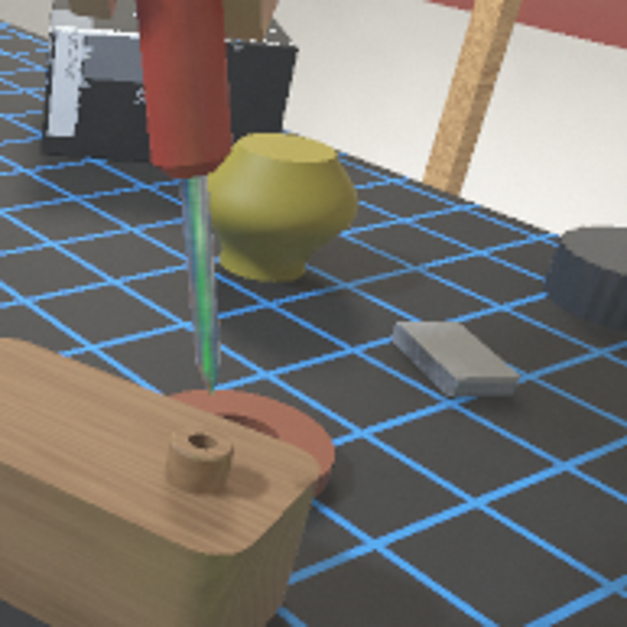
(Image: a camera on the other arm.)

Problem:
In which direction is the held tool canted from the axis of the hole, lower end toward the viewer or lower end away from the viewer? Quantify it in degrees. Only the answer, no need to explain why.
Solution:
toward, 3 degrees
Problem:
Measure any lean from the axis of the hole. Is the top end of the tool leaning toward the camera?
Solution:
No
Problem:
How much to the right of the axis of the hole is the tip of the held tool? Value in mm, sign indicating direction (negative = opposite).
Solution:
-0.2
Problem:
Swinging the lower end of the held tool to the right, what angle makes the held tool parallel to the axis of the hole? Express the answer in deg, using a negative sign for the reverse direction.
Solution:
-15
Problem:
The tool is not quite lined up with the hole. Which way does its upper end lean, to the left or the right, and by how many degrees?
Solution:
To the left, 15°
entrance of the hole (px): [202, 441]
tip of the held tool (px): [211, 394]
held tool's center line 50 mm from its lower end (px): [179, 5]
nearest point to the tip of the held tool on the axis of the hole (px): [212, 394]
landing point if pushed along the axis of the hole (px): [201, 441]
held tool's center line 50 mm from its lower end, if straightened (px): [291, 5]
